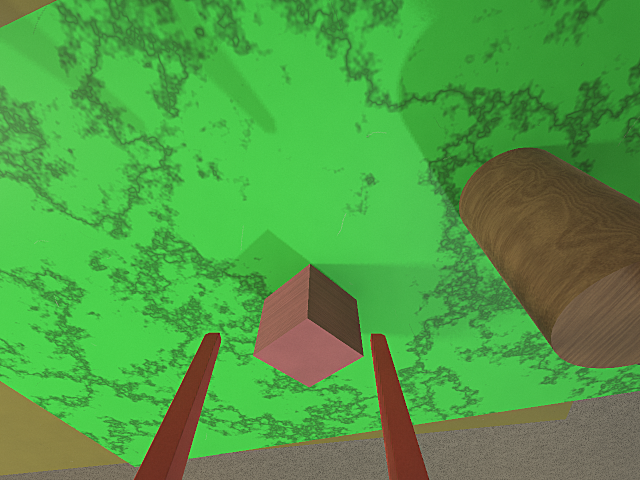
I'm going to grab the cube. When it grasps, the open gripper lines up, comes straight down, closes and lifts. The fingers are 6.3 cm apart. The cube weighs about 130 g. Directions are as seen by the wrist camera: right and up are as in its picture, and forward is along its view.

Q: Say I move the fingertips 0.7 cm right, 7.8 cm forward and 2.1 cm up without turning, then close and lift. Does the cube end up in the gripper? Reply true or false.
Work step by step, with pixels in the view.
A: Open fingertips: (267, 269) and (362, 270)
Their height above the table: 2.0 cm
Way in: clear.
Between the pads: nothing. They close 0.8 cm to the side of it.
Answer: false

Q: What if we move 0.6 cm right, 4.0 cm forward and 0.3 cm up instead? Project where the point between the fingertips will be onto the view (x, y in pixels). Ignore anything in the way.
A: (312, 308)

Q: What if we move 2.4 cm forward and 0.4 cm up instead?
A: (299, 313)

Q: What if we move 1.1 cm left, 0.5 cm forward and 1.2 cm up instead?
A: (272, 304)

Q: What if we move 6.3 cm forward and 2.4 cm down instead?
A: (303, 344)

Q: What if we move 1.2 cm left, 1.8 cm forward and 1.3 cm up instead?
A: (272, 297)

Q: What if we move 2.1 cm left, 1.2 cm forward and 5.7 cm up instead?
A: (252, 204)

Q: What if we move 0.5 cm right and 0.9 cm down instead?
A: (308, 357)

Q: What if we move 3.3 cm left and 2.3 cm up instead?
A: (216, 282)
